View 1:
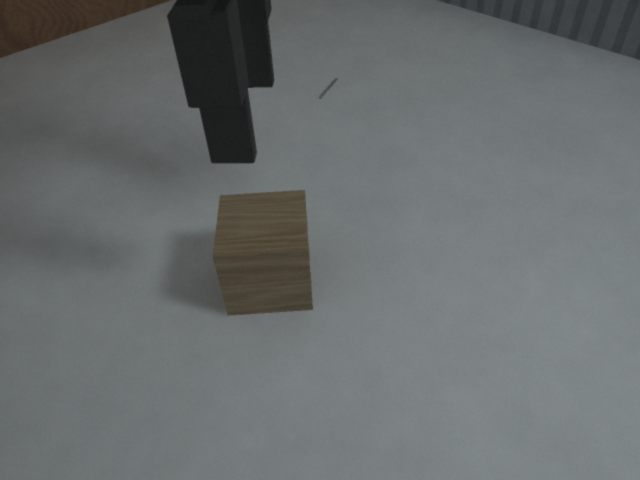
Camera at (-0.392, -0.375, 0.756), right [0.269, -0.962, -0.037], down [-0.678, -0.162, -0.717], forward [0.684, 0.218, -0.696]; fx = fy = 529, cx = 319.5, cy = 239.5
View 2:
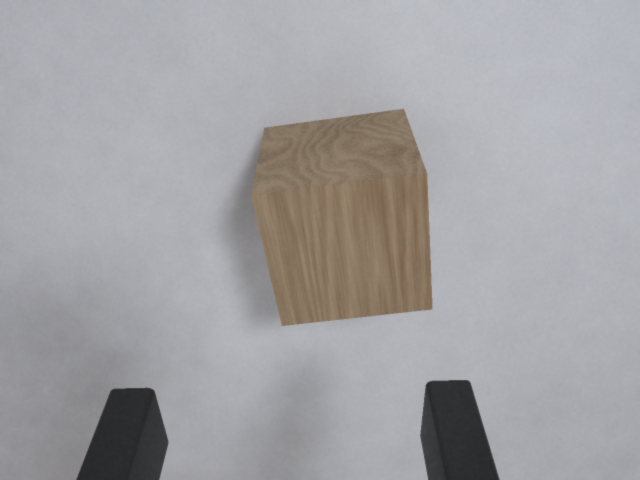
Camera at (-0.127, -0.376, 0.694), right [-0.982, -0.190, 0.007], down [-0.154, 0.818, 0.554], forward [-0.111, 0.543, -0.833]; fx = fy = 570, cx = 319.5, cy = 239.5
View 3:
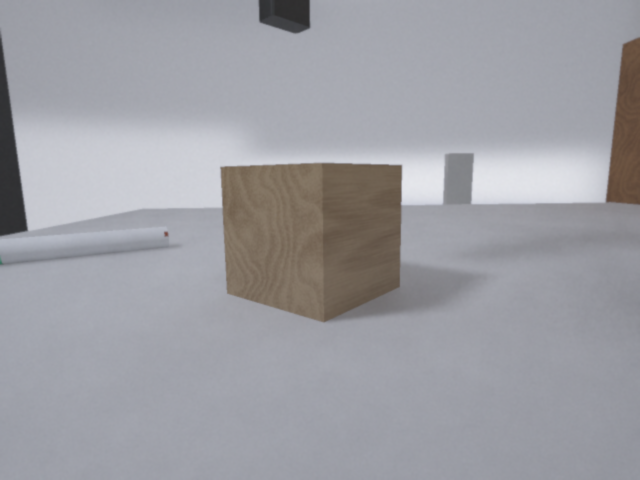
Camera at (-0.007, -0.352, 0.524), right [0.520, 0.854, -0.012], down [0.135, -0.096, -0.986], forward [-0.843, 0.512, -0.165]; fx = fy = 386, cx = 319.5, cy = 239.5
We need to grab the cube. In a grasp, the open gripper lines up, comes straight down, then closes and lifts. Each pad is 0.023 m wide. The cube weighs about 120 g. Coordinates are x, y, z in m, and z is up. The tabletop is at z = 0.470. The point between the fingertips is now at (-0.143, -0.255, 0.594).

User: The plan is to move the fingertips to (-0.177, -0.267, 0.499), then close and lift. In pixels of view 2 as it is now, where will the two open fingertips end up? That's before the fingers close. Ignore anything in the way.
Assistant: (303, 214) and (476, 210)

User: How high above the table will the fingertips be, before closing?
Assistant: 0.029 m

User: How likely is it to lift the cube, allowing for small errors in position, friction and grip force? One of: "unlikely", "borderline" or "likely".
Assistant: unlikely

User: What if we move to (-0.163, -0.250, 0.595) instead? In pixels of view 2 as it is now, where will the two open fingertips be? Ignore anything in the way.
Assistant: (235, 439) and (489, 433)

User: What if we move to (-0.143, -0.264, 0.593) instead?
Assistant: (163, 393) and (432, 387)

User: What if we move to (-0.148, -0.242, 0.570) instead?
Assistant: (192, 383) and (412, 377)
